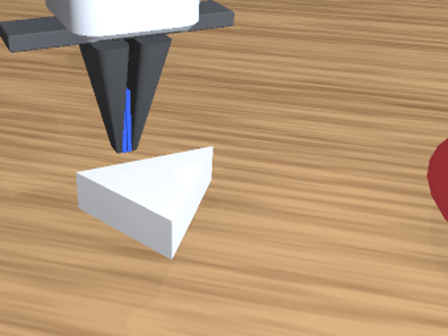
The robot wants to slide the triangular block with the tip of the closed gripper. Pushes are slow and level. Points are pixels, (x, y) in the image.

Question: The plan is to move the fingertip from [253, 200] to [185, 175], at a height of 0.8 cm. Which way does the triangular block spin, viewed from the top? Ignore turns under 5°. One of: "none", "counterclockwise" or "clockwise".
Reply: counterclockwise

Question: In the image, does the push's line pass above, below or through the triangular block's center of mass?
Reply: Above it

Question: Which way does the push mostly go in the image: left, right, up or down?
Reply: left
